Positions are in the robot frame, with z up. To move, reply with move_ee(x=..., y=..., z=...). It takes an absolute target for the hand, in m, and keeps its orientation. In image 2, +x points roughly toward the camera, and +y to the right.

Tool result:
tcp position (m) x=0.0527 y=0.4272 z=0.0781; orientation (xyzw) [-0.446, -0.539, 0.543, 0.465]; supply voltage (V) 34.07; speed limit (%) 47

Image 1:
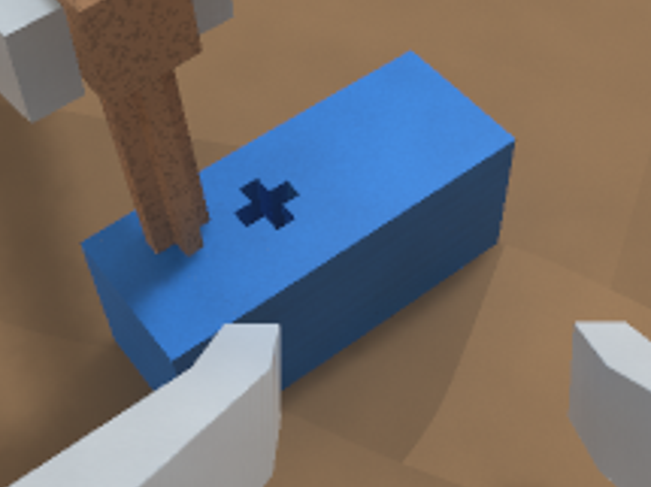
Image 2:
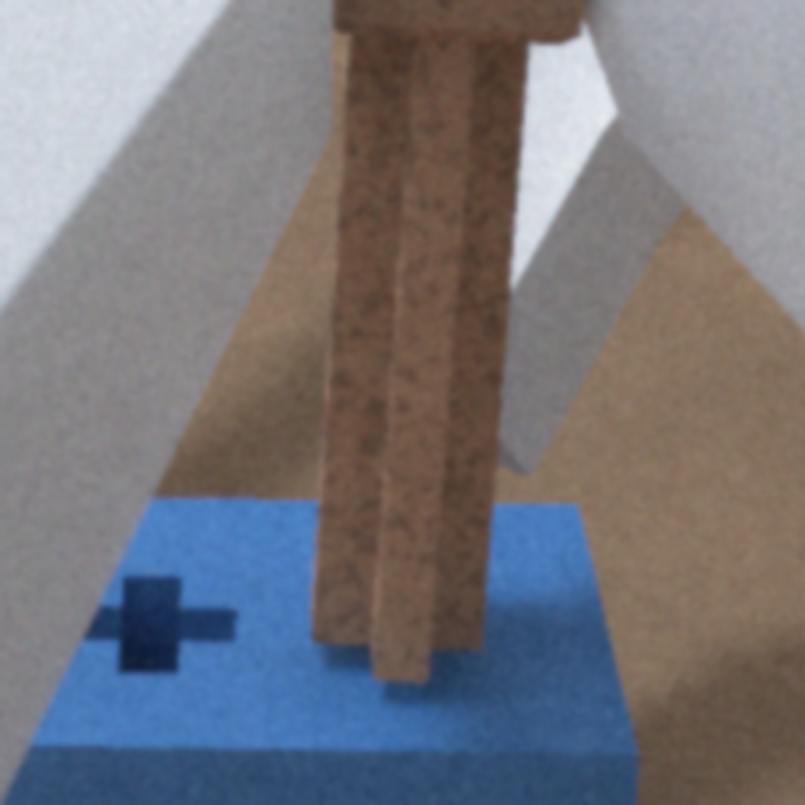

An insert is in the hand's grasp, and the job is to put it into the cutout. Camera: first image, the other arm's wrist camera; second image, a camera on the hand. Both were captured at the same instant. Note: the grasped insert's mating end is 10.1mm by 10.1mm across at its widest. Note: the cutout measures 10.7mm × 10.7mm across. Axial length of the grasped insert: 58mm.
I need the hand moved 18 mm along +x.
move_ee(x=0.0707, y=0.4272, z=0.0781)
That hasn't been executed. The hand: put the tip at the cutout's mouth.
move_ee(x=0.0521, y=0.4121, z=0.0766)
